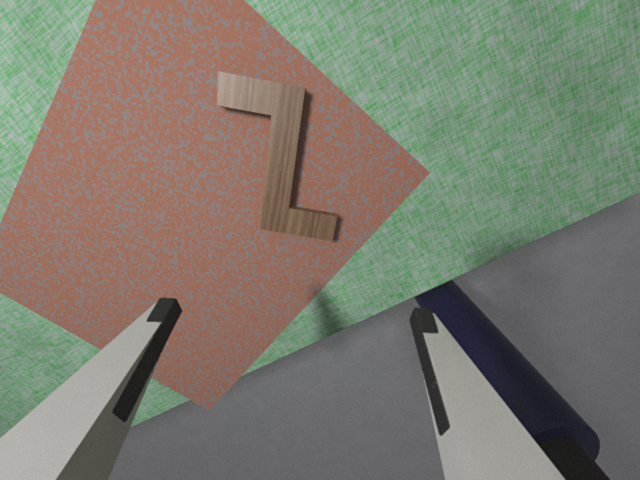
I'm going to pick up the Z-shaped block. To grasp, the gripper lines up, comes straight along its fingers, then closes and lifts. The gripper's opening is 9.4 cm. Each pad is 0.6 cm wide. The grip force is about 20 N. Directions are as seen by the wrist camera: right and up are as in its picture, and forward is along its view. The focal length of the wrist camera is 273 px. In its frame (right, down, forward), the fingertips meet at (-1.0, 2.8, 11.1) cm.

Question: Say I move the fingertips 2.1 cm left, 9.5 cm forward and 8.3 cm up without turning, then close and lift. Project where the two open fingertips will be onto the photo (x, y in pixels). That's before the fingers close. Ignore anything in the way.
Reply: (216, 164) and (341, 169)

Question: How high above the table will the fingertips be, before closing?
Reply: 0.7 cm

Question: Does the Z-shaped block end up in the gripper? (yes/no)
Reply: yes
